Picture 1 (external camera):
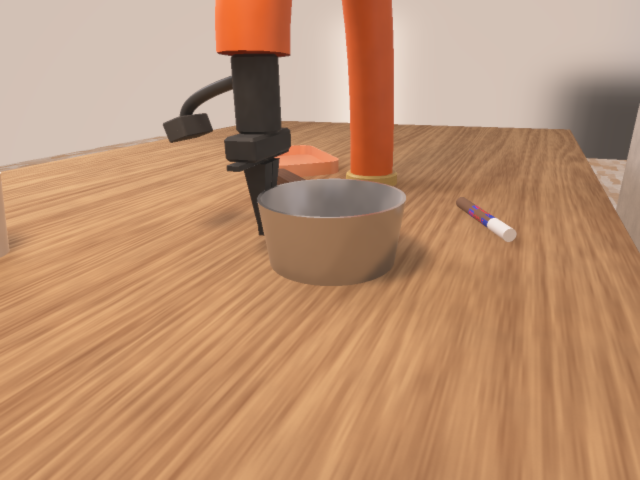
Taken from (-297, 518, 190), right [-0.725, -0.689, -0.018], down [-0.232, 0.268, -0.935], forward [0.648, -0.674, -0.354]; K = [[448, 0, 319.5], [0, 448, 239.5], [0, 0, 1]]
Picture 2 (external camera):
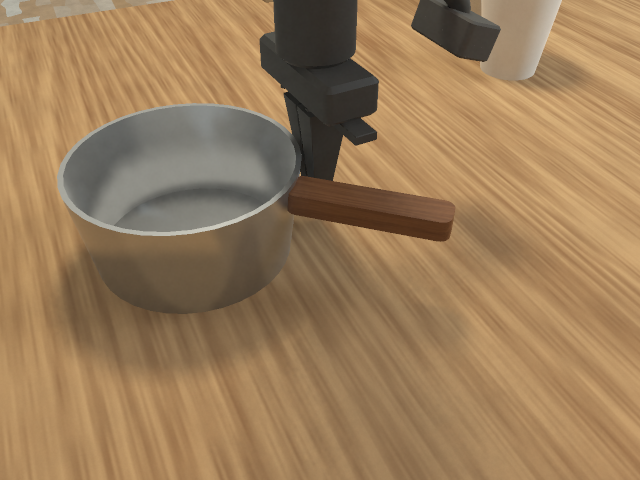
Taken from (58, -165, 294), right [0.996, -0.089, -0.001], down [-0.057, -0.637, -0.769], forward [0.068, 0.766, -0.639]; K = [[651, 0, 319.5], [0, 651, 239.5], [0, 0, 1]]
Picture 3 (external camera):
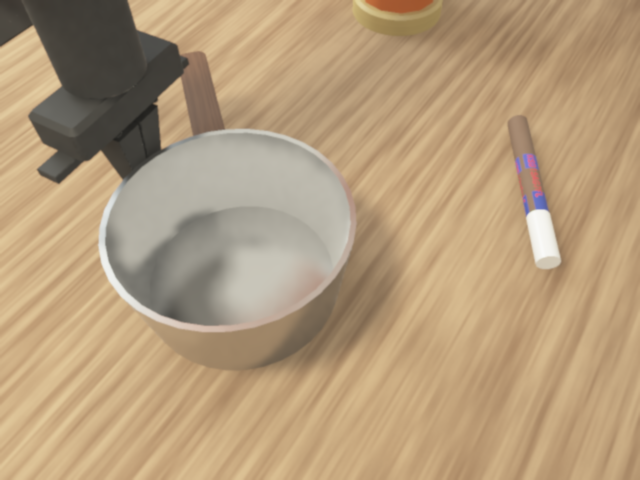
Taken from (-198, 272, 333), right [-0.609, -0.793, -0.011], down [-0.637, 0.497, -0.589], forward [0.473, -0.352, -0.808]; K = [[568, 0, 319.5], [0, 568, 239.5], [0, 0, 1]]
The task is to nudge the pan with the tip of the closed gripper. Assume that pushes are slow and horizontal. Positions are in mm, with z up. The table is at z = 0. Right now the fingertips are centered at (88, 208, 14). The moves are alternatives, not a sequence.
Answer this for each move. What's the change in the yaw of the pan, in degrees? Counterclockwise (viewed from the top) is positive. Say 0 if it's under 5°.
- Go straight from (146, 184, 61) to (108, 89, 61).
-27
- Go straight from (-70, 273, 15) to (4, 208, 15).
-15
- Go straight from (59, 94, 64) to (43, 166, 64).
13
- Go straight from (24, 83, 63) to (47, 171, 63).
27
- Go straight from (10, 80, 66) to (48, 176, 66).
32
